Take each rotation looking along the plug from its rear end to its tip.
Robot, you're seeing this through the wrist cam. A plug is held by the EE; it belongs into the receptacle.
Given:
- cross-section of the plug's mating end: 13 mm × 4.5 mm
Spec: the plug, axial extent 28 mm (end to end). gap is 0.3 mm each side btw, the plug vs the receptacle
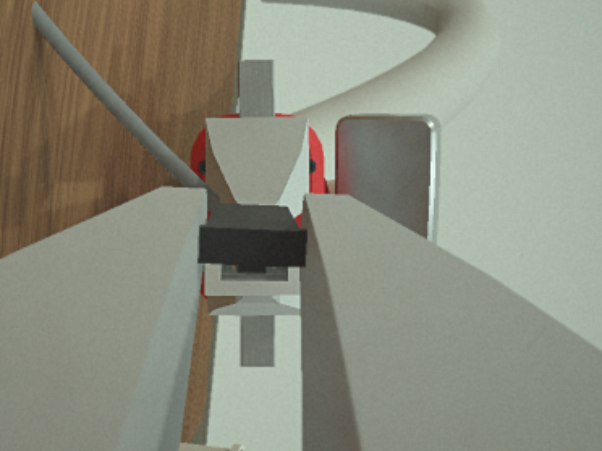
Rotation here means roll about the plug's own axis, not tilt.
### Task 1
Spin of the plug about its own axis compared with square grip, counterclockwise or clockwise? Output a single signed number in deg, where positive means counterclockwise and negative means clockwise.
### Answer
0
